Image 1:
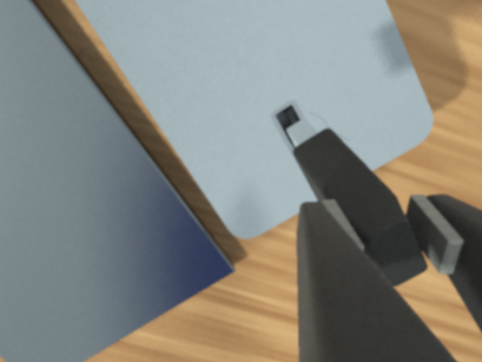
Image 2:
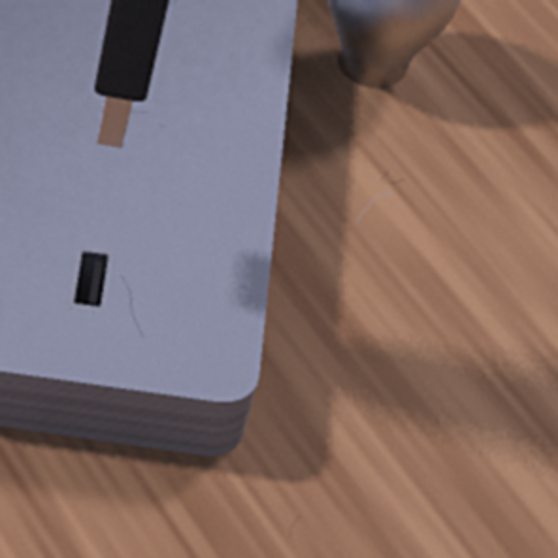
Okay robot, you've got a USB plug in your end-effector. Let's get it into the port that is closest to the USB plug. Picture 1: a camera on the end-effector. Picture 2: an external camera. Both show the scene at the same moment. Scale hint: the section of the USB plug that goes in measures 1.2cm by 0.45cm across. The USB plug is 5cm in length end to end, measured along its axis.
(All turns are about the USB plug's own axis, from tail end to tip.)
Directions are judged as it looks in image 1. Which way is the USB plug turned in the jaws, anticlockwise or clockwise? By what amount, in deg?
anticlockwise, 31°
